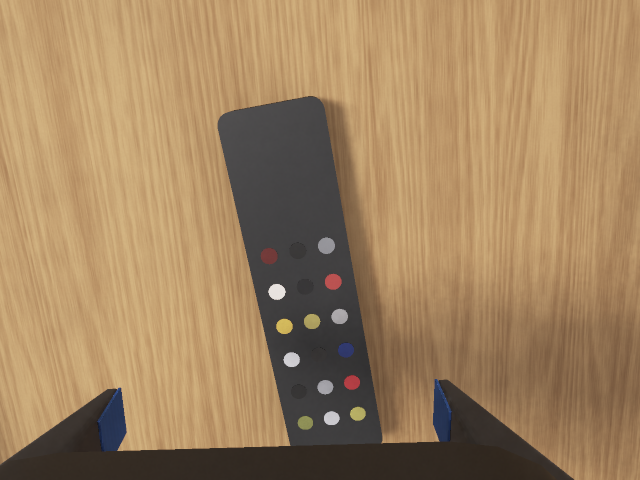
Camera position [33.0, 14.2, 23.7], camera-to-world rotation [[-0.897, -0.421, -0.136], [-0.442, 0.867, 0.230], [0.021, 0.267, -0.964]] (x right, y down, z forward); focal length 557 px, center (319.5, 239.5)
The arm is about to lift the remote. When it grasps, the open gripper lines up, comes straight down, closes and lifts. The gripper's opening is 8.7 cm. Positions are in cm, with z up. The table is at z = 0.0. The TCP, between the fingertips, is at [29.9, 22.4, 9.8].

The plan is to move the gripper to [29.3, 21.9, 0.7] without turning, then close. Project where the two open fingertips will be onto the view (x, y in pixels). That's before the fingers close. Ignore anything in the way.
[208, 289] and [406, 284]

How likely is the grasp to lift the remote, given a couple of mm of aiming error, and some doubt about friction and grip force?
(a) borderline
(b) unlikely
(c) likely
c
